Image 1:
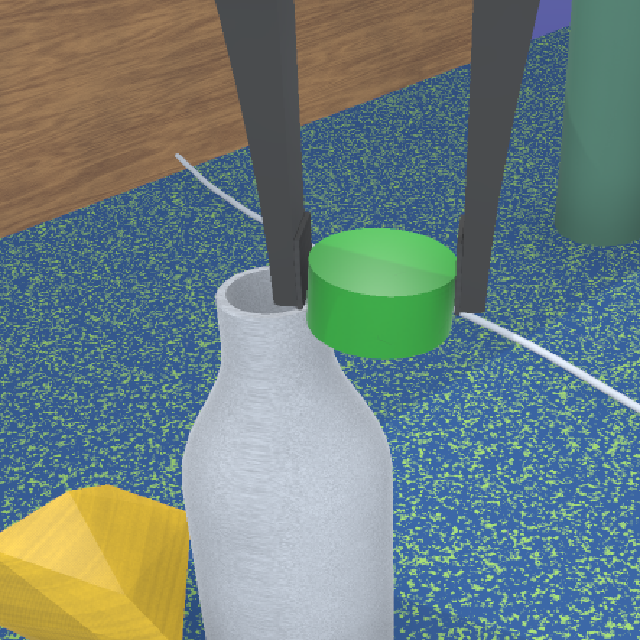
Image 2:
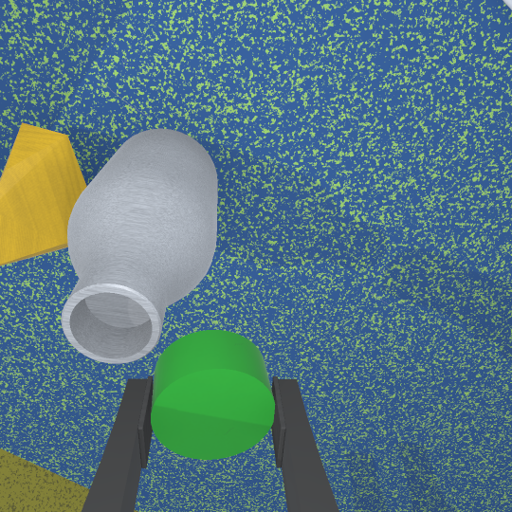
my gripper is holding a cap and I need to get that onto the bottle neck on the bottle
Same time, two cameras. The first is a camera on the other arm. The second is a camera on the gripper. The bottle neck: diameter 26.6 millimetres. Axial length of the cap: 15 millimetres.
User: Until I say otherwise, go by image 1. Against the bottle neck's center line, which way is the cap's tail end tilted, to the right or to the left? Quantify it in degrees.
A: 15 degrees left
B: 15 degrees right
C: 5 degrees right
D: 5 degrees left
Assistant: C
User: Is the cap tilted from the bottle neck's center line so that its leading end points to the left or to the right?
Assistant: Left
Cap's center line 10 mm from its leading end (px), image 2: [212, 402]
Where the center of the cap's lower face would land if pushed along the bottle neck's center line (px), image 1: [378, 327]
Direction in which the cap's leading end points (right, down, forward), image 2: [-0.10, -0.42, 0.90]
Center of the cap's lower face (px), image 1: [378, 321]
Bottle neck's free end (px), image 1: [272, 290]
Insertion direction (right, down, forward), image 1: [0.07, 0.82, 0.57]
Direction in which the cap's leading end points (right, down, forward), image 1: [-0.01, 0.82, 0.58]
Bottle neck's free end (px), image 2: [111, 326]
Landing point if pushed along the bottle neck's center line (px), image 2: [210, 370]
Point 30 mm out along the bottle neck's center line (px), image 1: [261, 167]
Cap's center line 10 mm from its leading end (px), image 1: [381, 280]
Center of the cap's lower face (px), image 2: [210, 373]
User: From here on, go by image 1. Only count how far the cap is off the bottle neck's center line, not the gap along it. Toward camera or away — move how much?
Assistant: 19.4 mm away from the camera.
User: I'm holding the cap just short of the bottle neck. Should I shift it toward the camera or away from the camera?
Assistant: I should shift it away from the camera.
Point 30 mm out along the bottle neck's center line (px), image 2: [76, 421]
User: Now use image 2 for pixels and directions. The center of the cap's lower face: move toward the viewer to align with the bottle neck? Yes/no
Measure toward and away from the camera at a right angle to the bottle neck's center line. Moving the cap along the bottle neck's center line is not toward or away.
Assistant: Yes
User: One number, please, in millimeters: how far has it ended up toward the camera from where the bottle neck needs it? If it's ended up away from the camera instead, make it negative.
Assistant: -9.9 mm
